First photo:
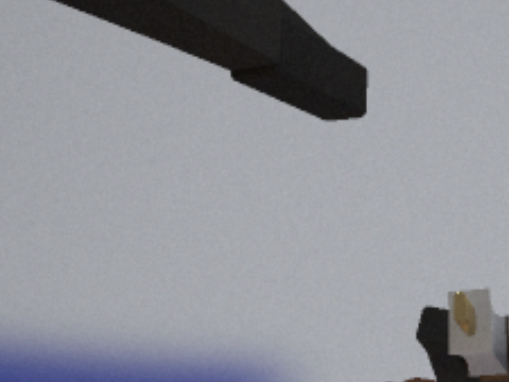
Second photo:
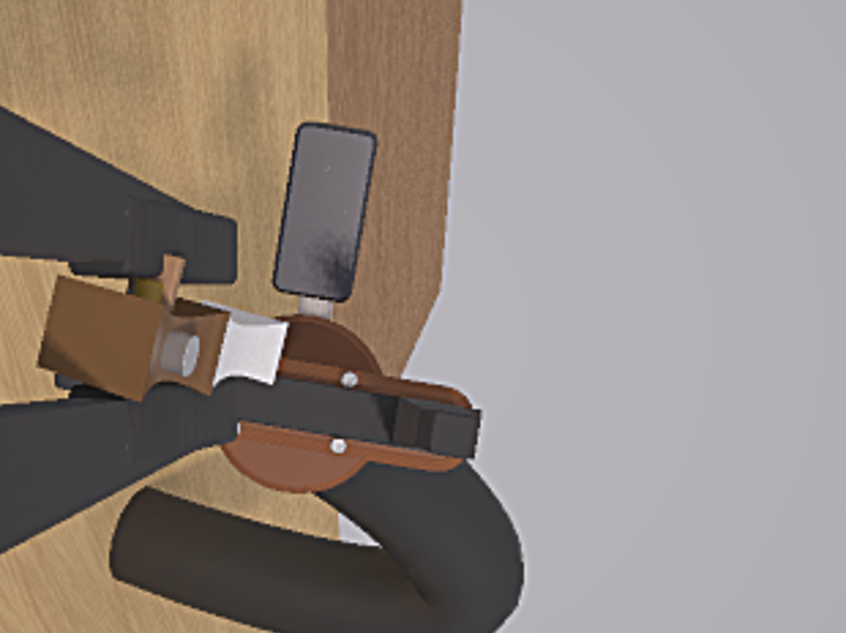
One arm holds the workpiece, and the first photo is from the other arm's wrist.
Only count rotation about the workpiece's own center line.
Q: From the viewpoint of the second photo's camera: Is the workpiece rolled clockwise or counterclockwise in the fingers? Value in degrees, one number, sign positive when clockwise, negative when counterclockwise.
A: 15
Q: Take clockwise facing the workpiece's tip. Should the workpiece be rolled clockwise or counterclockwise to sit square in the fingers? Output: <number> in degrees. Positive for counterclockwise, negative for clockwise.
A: -15
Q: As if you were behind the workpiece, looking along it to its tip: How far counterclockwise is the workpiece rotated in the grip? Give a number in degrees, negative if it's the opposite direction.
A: -15
